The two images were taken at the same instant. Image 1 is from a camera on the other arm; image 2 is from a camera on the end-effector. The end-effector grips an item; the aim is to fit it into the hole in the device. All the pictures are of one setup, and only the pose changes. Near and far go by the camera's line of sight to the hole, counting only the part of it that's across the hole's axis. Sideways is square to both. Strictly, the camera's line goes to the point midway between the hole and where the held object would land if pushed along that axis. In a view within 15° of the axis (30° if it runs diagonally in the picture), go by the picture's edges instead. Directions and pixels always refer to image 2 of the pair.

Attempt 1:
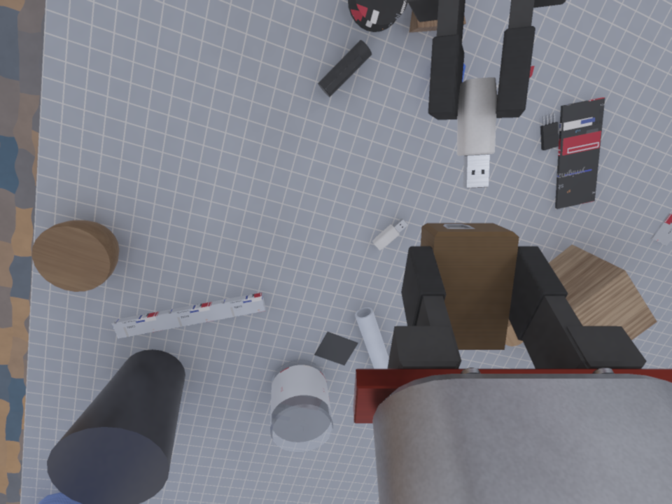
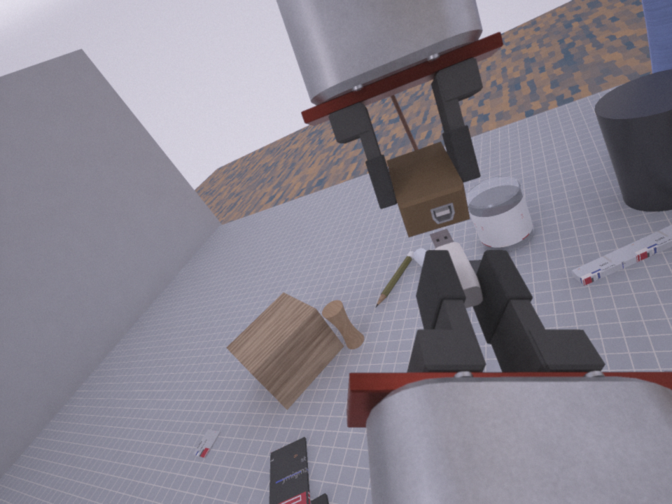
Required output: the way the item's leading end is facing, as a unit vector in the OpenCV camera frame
[-0.07, -0.64, 0.76]

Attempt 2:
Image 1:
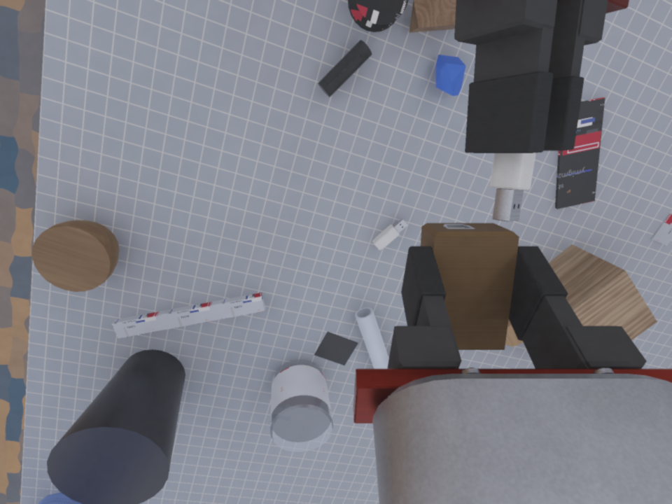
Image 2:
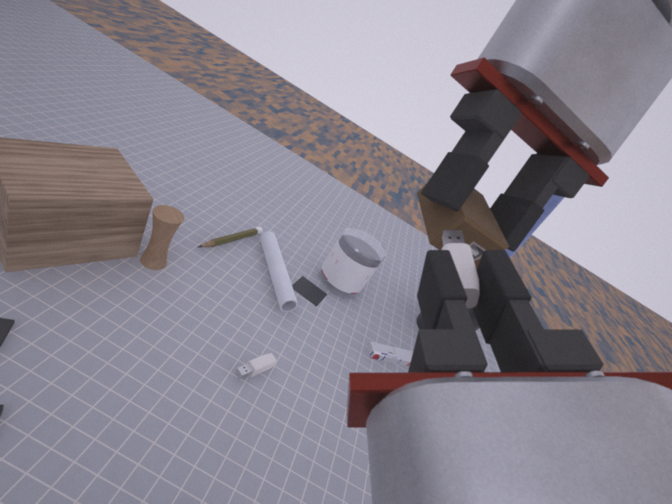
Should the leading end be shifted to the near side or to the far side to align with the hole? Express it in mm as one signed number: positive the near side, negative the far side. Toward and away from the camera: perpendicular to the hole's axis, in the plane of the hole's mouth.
-16.4
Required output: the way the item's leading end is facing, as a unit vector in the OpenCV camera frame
[0.11, -0.66, 0.75]
